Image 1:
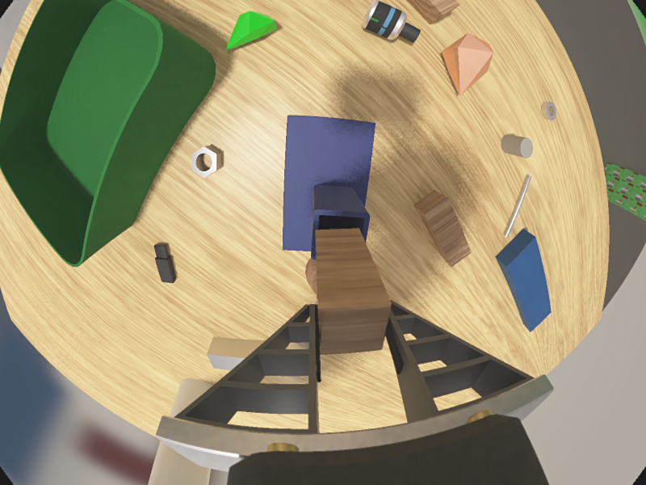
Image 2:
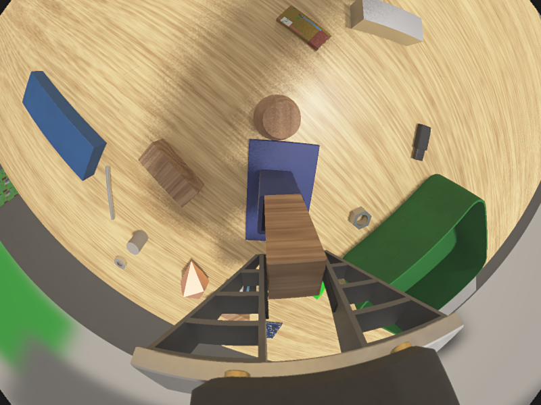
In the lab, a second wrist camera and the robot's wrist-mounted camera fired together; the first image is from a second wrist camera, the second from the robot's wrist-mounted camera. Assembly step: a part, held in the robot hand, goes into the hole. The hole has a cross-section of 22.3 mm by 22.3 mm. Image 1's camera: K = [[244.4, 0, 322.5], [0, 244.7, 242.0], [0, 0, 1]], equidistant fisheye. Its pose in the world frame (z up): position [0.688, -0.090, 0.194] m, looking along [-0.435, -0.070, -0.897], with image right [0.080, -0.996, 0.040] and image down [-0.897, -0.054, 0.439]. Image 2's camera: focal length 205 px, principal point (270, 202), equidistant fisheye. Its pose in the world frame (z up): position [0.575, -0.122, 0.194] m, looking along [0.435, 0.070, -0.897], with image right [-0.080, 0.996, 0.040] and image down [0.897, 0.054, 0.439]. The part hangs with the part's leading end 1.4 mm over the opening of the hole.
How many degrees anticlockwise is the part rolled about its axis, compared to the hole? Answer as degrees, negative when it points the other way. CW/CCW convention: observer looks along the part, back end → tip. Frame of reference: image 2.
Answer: +6.1
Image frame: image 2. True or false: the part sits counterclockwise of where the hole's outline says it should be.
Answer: True.
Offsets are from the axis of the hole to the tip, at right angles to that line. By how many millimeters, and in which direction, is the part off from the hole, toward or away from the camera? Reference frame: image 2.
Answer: 5 mm toward the camera
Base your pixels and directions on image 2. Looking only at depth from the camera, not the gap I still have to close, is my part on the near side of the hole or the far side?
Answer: It's on the near side.
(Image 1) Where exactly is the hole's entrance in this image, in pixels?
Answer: (339, 237)
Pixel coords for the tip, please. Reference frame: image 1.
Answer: (337, 248)
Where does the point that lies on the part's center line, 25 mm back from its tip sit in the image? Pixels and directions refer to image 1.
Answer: (342, 275)
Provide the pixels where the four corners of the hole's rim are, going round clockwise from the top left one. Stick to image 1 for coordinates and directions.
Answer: (319, 214), (364, 217), (358, 257), (316, 255)
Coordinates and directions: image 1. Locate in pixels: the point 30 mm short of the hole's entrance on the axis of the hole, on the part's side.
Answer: (347, 269)
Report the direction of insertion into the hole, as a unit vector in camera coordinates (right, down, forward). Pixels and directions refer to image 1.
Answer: [-0.04, -0.44, 0.90]
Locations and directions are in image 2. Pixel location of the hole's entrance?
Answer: (280, 216)
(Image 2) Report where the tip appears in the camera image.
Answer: (282, 210)
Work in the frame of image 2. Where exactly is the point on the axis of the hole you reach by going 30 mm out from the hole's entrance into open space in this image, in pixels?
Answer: (284, 246)
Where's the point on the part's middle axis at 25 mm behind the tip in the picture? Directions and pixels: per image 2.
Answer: (287, 233)
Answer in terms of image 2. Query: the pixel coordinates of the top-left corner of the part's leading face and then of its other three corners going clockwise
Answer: (265, 195), (299, 194), (298, 223), (266, 225)
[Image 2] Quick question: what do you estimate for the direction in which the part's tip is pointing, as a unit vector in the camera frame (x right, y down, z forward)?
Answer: [-0.04, -0.44, 0.90]
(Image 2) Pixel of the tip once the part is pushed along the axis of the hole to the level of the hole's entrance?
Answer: (282, 209)
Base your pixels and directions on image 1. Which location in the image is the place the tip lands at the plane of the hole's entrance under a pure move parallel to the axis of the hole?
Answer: (337, 246)
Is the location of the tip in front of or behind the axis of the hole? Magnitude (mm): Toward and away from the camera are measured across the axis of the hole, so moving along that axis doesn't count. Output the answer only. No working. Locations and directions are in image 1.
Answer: 5 mm behind
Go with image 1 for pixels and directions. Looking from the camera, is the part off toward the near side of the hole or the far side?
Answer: Far side
